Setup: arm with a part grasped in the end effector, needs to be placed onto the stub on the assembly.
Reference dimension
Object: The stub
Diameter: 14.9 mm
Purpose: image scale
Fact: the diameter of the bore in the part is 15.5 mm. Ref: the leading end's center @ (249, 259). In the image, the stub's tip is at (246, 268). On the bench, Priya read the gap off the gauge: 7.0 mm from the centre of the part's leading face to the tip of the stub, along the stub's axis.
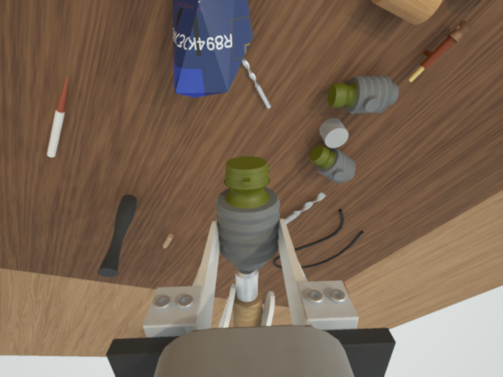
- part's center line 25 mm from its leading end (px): (248, 226)
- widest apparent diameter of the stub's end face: 17 px
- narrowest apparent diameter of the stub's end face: 11 px
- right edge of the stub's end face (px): (254, 268)
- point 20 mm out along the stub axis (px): (246, 243)
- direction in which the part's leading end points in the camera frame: [0.02, 0.90, 0.43]
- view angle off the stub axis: 49 degrees
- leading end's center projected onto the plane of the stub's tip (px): (249, 267)
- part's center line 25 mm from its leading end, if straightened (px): (249, 225)
